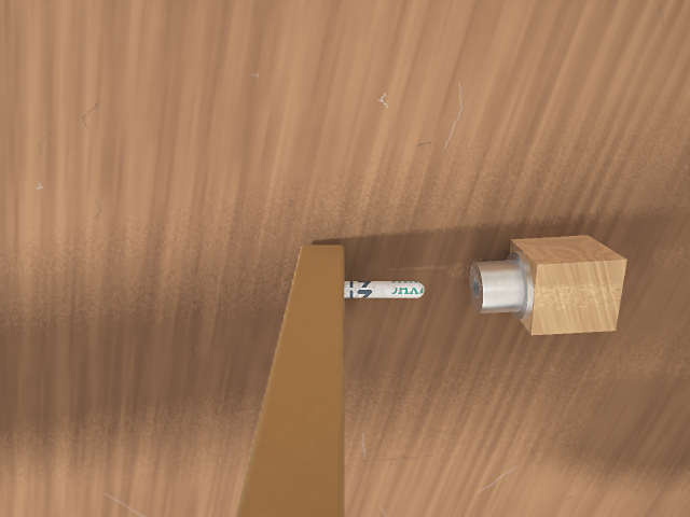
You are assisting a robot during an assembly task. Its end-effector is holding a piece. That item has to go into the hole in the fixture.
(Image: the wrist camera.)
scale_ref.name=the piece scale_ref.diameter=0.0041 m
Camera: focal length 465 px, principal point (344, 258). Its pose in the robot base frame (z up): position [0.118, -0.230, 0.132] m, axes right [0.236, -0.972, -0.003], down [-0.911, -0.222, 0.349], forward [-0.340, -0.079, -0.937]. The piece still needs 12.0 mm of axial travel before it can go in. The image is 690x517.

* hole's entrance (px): (476, 287)
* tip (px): (424, 289)
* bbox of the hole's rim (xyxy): [473, 278, 478, 297]
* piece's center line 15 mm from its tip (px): (362, 289)
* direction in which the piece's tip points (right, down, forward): [1.00, 0.00, 0.00]
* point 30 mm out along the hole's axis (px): (350, 294)
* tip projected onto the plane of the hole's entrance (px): (473, 286)
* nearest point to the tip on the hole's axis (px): (425, 290)

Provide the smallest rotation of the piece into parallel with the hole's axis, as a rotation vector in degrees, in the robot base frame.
[0, 0, 4]

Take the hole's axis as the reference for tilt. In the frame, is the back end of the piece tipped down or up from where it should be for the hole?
up

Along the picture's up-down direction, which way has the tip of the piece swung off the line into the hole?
Downward

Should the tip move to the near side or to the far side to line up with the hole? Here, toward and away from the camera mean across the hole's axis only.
near side

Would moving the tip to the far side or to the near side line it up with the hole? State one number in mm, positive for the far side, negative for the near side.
-2.3

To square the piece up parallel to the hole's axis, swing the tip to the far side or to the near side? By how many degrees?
near side, 2°

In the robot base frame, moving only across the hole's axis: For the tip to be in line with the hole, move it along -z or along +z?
+z

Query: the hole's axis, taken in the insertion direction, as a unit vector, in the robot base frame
[0.30, -0.95, 0.00]
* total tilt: 4°
